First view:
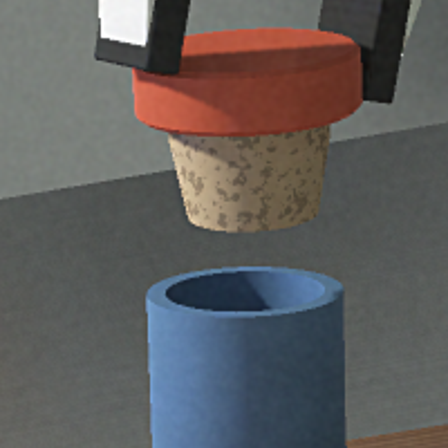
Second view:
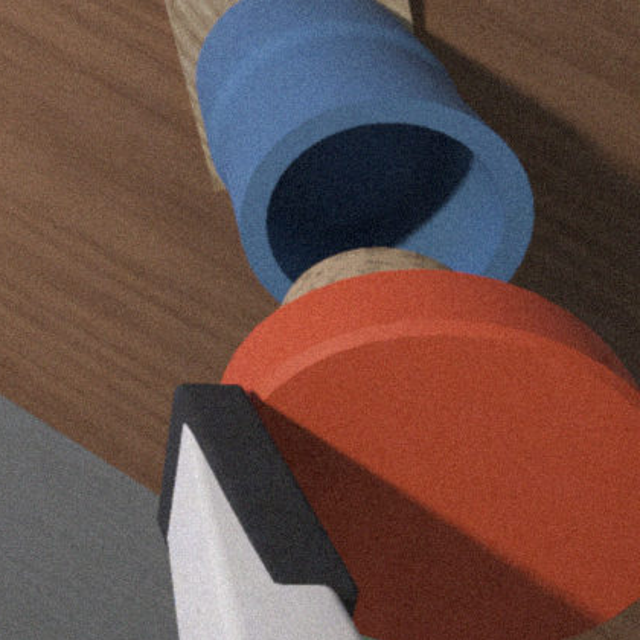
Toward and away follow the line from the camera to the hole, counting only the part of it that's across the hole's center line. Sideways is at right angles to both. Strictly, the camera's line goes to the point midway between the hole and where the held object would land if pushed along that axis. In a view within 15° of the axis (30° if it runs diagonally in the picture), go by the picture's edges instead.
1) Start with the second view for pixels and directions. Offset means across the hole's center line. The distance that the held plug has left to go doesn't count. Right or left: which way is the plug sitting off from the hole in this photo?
left
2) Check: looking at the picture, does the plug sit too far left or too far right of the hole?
Too far left
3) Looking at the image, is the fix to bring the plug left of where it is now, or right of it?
The fix is to bring it right.
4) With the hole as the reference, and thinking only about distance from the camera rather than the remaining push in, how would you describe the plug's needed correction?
Closer to the camera
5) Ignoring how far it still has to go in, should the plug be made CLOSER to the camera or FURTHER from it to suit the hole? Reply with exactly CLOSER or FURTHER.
CLOSER
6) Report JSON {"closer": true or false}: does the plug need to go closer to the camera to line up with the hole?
{"closer": true}
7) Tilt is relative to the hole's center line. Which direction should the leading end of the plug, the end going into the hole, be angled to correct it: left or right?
left
